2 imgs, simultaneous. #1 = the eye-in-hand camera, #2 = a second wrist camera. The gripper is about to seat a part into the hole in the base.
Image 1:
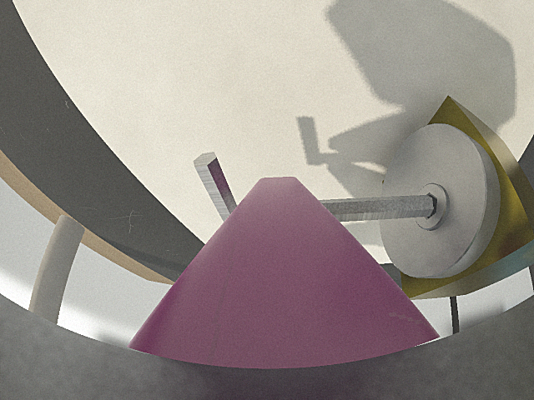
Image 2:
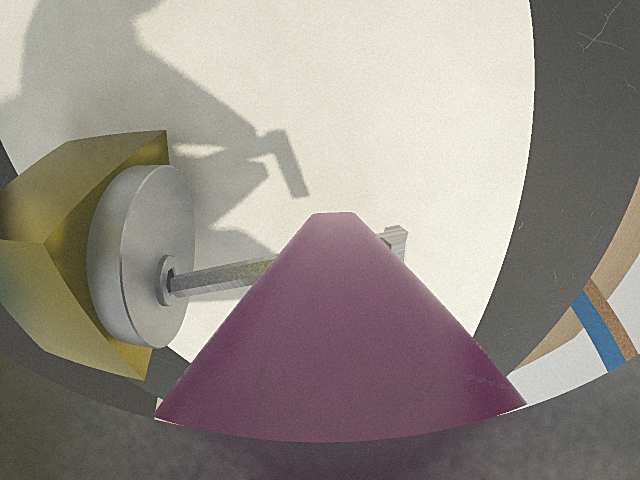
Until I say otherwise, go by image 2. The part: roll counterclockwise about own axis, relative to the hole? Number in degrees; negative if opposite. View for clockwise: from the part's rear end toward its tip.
8
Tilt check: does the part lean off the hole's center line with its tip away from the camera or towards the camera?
Away
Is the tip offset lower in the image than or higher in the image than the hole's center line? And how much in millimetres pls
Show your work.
Tip at (175, 286), hole at (171, 281)
Gap along the axis ≈ 1.1 mm
Pushed straight in, it lands at (171, 286)
Its miss has a component of 5.4 px down in the image
Scale that way ≈ 3.6 px/mm
Offset = 5.4 / 3.6 = 1.5 mm
Answer: 1.5 mm lower
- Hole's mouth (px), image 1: (428, 205)
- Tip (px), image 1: (429, 205)
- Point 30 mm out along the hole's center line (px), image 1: (343, 183)
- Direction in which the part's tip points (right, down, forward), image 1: [0.98, -0.05, -0.20]
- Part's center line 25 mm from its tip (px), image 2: (255, 271)
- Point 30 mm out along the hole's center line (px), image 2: (277, 288)
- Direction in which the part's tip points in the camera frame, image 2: [-0.98, 0.20, 0.08]
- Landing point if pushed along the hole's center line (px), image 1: (431, 206)
